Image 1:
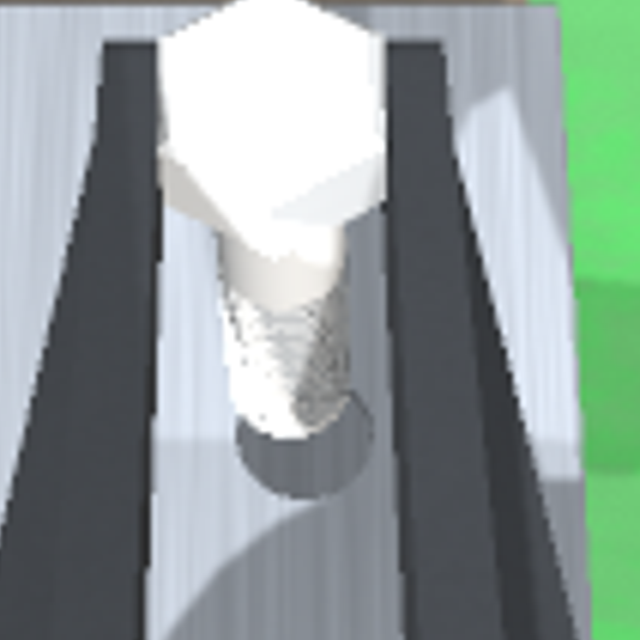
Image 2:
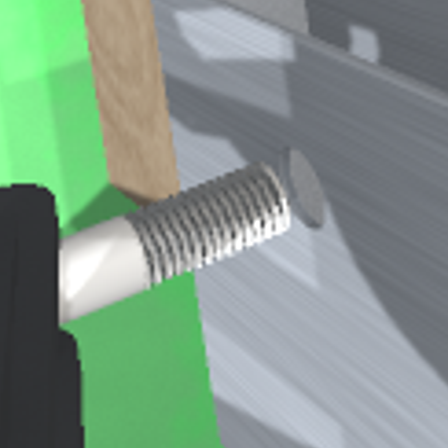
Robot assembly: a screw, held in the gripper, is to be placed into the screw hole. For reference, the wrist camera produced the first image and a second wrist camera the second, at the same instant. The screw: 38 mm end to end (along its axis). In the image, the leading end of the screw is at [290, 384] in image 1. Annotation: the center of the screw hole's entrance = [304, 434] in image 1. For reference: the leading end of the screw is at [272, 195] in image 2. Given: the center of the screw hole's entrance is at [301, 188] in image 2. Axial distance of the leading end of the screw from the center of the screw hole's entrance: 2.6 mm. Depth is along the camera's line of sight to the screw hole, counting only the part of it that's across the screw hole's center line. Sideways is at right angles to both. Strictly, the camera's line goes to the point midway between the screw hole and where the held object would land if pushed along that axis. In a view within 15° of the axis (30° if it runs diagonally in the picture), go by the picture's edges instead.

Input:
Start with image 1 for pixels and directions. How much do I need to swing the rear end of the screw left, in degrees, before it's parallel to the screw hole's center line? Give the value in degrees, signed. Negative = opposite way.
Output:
-2

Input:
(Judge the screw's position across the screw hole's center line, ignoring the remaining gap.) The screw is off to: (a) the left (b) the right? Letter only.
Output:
a

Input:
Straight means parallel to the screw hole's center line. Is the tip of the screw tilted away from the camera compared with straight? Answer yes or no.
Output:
no

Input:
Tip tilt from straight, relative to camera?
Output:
3° toward the camera.

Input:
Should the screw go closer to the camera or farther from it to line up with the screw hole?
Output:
Closer
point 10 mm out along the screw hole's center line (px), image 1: [306, 374]
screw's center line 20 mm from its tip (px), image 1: [280, 238]
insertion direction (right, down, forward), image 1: [0.00, 0.47, 0.88]
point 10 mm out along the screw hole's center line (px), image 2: [227, 216]
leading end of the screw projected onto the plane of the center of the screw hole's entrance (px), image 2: [290, 188]
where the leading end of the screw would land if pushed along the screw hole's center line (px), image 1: [290, 399]

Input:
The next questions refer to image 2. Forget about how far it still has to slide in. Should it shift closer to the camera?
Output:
Yes

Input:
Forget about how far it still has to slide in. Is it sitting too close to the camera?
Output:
No

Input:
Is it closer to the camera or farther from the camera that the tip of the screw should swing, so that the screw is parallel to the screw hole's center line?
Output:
farther

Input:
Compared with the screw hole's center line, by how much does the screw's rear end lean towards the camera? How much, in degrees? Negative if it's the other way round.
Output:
-3
